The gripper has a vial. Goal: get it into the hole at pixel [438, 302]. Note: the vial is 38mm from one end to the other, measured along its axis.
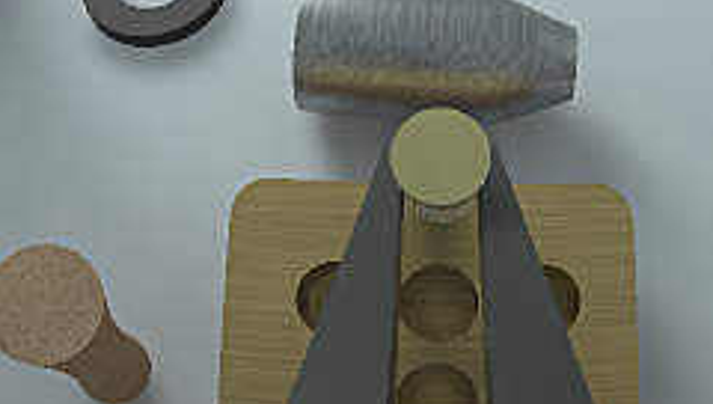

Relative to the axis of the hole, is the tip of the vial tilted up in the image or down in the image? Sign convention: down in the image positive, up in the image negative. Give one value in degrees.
-2.6
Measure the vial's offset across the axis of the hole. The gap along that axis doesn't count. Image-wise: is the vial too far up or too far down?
Too far up
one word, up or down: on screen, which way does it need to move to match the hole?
down
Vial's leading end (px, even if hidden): (440, 191)
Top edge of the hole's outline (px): (438, 264)
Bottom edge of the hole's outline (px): (438, 341)
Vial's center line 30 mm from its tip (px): (440, 164)
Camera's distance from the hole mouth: 16.4 cm
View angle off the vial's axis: 7.2 degrees
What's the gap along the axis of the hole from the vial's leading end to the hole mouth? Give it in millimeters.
Unclear when looking along the axis: about 0 to 16 mm. A look from the side would help.
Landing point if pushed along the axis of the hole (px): (440, 199)
